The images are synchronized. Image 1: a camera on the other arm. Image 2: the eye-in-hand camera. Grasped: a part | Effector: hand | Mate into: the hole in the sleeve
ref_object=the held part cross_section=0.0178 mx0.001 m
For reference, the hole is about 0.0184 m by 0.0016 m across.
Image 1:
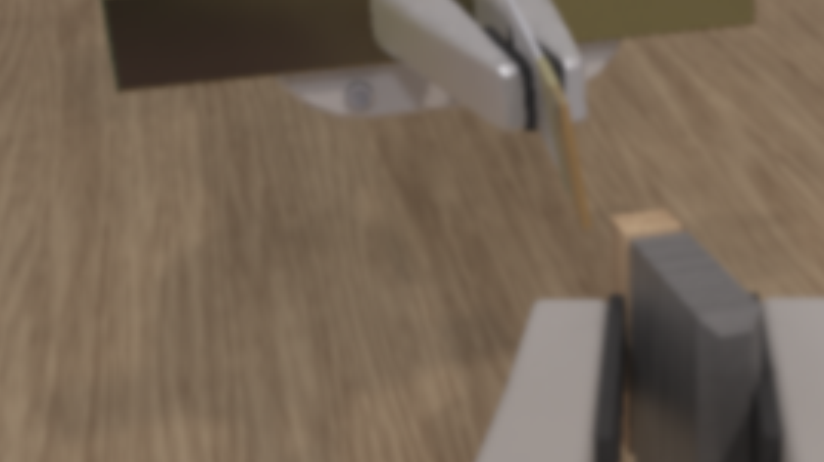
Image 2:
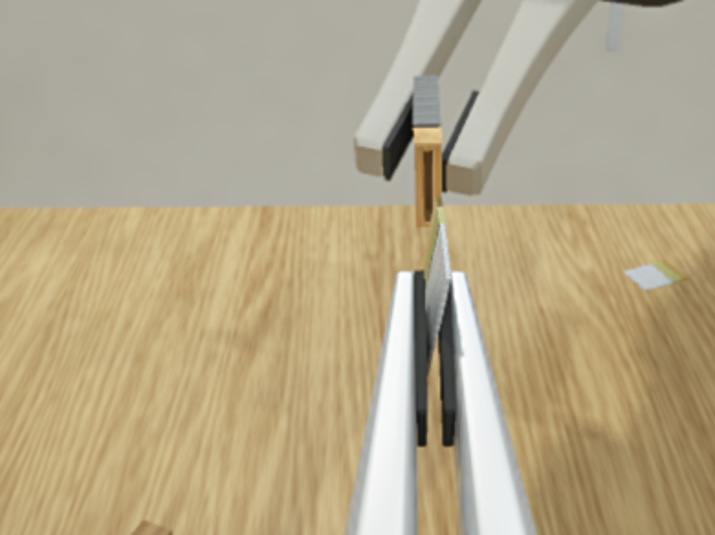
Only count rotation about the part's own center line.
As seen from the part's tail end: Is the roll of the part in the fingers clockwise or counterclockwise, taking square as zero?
clockwise

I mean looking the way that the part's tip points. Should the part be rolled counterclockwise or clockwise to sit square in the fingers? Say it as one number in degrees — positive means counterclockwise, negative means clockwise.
+10
